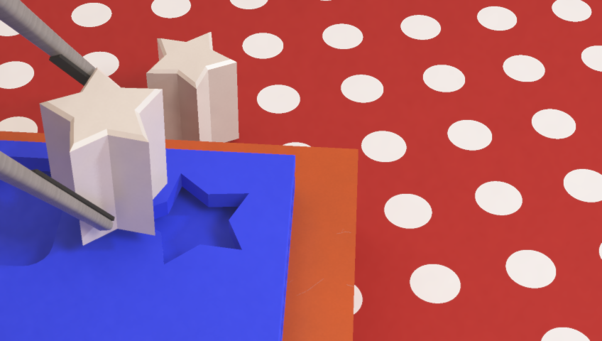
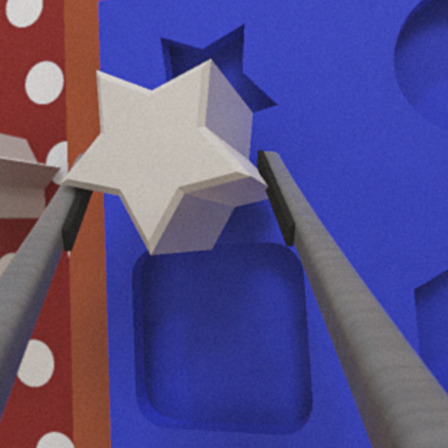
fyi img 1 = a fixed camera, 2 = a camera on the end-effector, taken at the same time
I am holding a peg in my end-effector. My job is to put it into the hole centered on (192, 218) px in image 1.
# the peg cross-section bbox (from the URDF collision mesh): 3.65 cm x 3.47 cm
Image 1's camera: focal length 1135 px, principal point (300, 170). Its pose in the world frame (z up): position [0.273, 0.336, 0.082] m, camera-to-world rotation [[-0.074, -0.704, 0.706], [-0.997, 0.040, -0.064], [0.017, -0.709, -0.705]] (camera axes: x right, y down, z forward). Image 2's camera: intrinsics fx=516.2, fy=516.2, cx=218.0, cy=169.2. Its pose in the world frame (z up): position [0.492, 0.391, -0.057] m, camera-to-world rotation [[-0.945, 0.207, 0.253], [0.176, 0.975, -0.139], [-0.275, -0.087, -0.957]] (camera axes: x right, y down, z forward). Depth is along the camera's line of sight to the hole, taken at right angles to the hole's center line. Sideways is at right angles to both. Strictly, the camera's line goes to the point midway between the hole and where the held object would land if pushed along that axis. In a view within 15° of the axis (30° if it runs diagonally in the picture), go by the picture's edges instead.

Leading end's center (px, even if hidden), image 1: (113, 206)
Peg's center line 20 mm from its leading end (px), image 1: (109, 163)
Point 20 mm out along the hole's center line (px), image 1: (189, 175)
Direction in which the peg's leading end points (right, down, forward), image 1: [-0.05, 0.68, 0.73]
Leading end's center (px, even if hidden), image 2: (212, 175)
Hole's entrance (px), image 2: (204, 89)
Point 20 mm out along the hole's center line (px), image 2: (179, 70)
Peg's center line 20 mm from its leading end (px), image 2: (189, 164)
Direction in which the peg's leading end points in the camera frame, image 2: [0.24, 0.13, 0.96]
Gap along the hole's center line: 7.0 mm
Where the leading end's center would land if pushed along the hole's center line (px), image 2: (219, 177)
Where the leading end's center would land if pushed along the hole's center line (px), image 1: (116, 221)

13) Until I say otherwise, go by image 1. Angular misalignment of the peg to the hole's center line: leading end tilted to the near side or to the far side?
Far side

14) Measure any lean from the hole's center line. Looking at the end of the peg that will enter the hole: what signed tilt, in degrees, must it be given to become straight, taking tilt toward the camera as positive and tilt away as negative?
2°

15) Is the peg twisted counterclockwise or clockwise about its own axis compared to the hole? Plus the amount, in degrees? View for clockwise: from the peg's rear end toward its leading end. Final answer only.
Clockwise, 2 degrees

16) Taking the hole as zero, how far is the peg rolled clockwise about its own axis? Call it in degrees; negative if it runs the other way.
2

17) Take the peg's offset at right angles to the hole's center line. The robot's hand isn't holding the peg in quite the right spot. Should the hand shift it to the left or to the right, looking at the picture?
It should shift it to the right.

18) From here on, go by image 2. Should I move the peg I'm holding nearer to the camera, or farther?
I should move it farther.
